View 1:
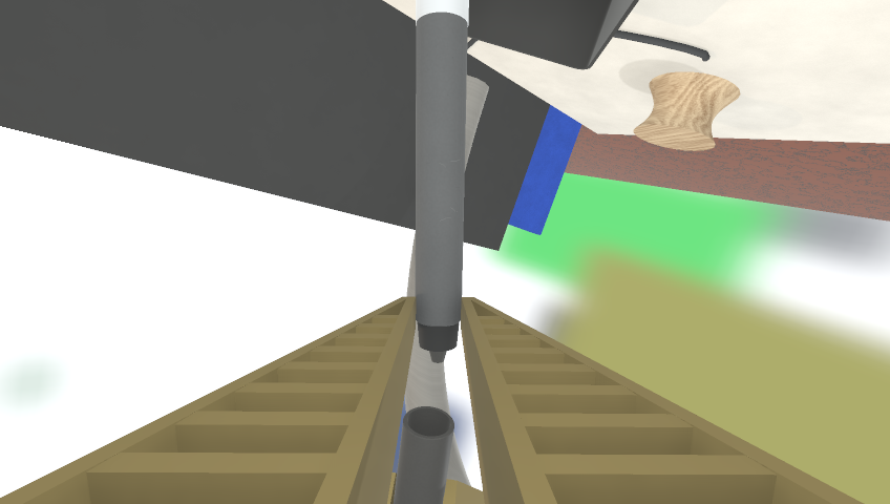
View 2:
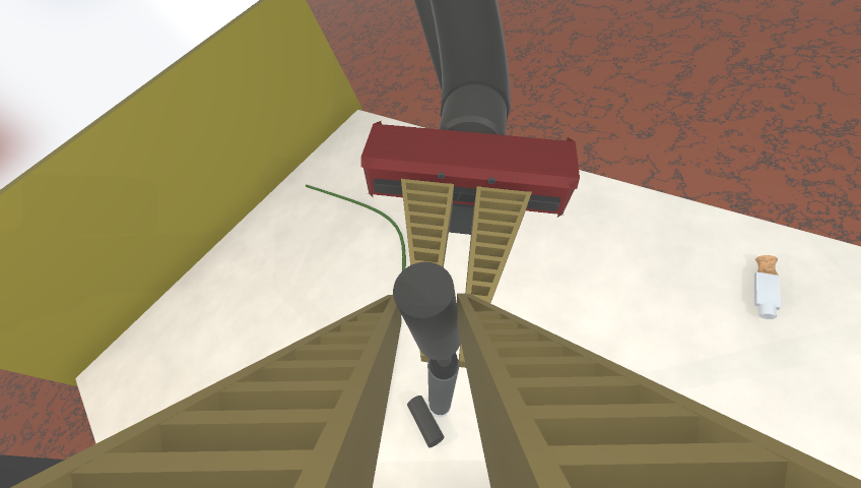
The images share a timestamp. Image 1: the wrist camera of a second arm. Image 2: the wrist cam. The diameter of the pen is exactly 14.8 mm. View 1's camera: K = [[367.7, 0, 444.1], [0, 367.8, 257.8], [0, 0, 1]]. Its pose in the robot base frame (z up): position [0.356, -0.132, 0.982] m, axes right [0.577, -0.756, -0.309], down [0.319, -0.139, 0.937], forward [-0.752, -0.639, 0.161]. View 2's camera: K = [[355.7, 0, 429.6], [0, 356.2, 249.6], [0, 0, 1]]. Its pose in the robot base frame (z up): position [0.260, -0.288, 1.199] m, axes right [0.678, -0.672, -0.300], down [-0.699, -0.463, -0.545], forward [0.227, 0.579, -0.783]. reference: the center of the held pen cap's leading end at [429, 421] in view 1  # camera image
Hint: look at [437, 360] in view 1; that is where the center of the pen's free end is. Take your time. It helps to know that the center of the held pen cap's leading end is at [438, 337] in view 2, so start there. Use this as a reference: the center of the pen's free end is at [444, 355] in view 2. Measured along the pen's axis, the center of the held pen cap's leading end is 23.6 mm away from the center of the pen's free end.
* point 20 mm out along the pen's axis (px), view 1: [437, 413]
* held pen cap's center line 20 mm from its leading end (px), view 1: [422, 468]
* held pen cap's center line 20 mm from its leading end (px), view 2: [433, 320]
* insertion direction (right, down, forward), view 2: [0.00, 0.56, 0.83]
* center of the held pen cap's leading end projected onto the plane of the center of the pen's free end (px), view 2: [438, 355]
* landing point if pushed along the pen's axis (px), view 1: [429, 359]
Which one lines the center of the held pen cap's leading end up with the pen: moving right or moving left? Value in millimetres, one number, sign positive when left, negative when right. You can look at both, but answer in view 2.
-2.9
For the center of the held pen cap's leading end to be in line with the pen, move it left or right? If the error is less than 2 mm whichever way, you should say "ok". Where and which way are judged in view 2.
right
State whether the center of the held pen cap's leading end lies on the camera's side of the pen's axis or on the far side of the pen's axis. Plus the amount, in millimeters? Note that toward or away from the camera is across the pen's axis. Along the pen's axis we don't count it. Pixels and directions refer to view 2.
0.4 mm to the camera's side
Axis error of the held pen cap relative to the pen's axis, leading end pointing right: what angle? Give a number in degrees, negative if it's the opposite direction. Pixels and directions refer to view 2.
7
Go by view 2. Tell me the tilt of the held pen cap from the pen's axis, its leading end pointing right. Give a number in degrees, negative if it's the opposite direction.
7
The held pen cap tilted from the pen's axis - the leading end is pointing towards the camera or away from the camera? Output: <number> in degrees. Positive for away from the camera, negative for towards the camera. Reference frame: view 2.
3
